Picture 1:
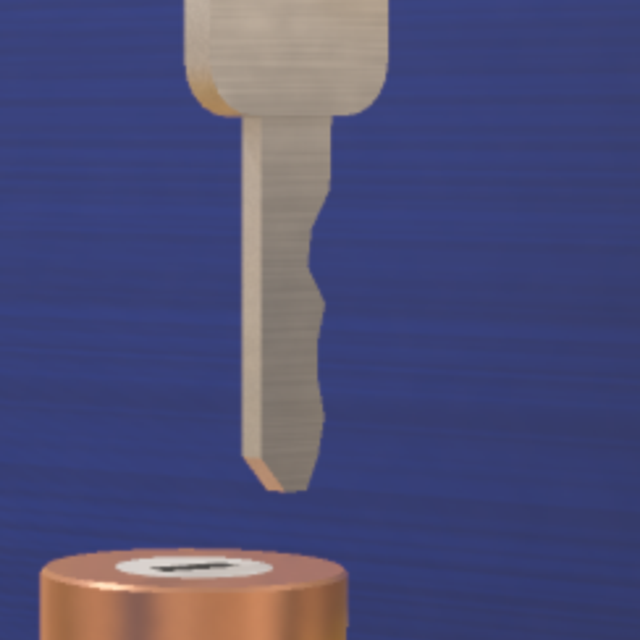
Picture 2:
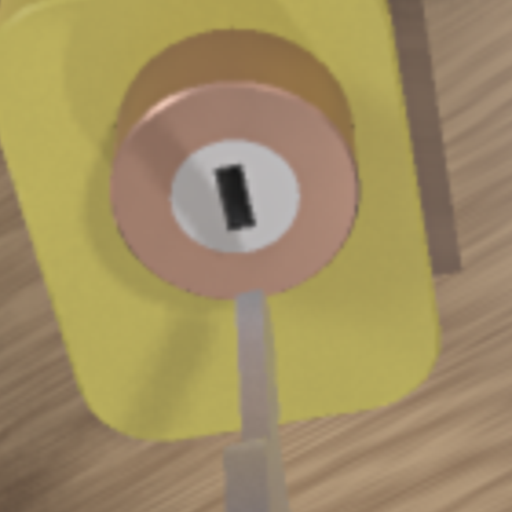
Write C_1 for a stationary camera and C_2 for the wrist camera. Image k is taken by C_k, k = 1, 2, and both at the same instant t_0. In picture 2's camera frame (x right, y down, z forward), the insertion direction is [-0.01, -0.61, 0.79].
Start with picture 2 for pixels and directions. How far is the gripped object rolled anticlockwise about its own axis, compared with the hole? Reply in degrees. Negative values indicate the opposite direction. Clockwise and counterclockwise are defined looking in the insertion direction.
2
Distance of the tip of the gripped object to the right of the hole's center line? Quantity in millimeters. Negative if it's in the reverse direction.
2
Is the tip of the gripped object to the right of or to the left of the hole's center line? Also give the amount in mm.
right, 2 mm
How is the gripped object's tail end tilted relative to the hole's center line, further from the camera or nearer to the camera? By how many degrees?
0°
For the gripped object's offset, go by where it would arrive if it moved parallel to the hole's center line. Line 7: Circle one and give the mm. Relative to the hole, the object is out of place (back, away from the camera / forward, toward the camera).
Back, away from the camera, 9 mm
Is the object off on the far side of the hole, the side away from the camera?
Yes
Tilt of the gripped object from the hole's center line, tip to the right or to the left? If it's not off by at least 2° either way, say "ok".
ok
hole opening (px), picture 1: (194, 567)
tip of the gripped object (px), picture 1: (286, 490)
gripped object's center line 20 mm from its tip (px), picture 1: (287, 256)
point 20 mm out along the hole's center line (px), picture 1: (196, 331)
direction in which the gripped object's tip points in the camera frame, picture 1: [0.01, 0.99, 0.13]
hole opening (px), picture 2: (235, 197)
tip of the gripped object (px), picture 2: (255, 304)
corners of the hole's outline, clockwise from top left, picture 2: (212, 168), (242, 162), (256, 226), (228, 231)
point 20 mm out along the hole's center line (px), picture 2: (234, 304)
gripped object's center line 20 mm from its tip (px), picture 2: (261, 420)
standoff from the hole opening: 6 mm
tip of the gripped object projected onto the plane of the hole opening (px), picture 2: (254, 273)
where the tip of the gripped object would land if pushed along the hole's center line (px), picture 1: (285, 560)
